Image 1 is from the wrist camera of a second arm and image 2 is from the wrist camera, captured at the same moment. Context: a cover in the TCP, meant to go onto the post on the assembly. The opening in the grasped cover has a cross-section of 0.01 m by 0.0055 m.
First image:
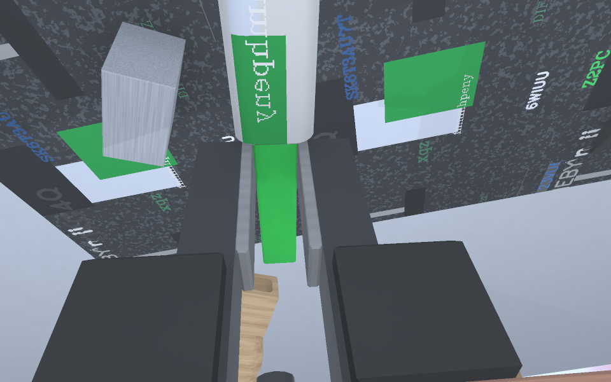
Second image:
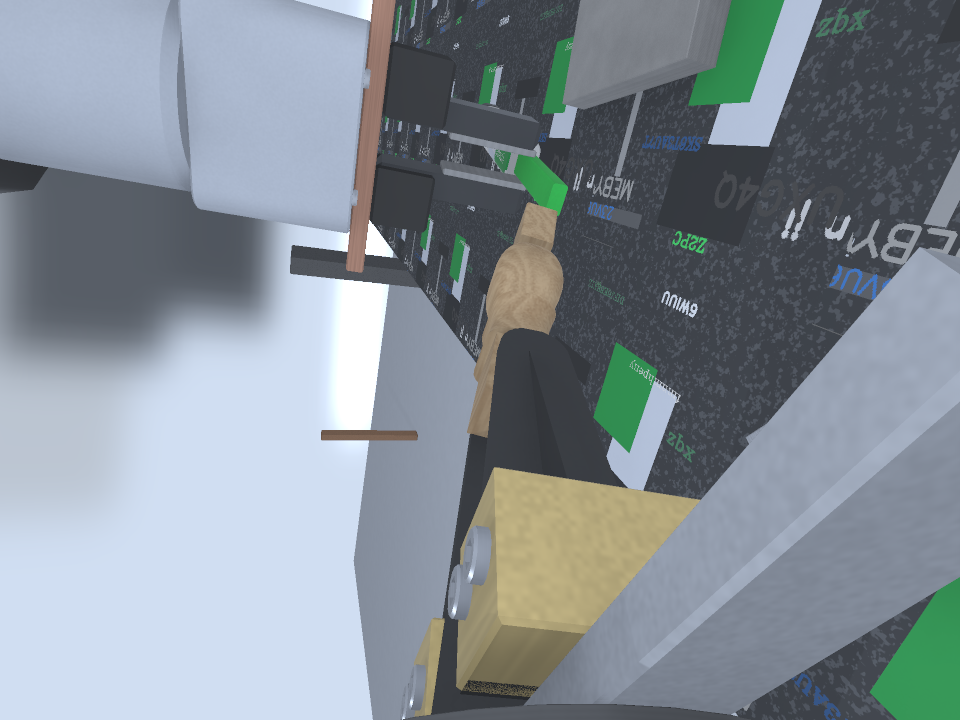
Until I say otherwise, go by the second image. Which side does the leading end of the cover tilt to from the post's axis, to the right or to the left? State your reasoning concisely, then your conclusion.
Leading end at (535, 225)
30 mm back along its center line: (523, 294)
If it were straight, that would be at (566, 269)
The difference has a component of 38.1 px to the left
At about 3.91 px/mm, that's 38.1 / 3.91 = 9.7 mm
Its back end leans asin(9.7 / 30) = 19° that way, so its leading end points to the right
Answer: Right
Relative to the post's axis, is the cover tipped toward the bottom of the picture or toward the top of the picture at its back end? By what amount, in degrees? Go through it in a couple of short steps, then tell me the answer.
Leading end at (535, 225)
30 mm back along its center line: (523, 294)
If it were straight, that would be at (566, 269)
The difference has a component of 26.5 px toward the bottom of the picture
At about 3.65 px/mm, that's 26.5 / 3.65 = 7.3 mm
Its back end leans asin(7.3 / 30) = 14° that way, so its leading end points toward the top of the picture
Answer: 14 degrees down
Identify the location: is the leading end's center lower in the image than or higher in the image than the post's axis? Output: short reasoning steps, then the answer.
Leading end at (535, 225), post at (556, 200)
Gap along the axis ≈ 4.5 mm
Pushed straight on, it lands at (531, 220)
Its miss has a component of 18.7 px toward the bottom of the picture
Scale that way ≈ 3.34 px/mm
Offset = 18.7 / 3.34 = 5.6 mm
Answer: Lower
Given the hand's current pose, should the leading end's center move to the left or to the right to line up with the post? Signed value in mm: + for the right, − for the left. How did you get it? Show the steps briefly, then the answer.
Leading end at (535, 225), post at (556, 200)
Gap along the axis ≈ 4.5 mm
Pushed straight on, it lands at (531, 220)
Its miss has a component of 23.1 px to the left
Scale that way ≈ 3.28 px/mm
Offset = 23.1 / 3.28 = 7.0 mm
Answer: 7.0
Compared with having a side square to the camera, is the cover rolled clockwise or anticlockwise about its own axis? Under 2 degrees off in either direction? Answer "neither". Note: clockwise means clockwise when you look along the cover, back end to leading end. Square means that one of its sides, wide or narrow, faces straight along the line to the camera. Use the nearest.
Clockwise
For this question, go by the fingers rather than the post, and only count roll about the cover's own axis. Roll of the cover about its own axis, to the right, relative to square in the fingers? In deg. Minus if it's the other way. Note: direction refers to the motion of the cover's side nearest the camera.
1
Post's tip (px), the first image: (279, 256)
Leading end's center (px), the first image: (255, 283)
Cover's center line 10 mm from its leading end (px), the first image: (246, 308)
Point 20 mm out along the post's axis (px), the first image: (281, 293)
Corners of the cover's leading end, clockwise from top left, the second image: (527, 201), (558, 210), (543, 247), (514, 239)
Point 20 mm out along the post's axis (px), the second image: (577, 224)
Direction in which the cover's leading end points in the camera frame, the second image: [0.17, -0.75, 0.64]
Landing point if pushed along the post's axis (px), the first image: (254, 274)
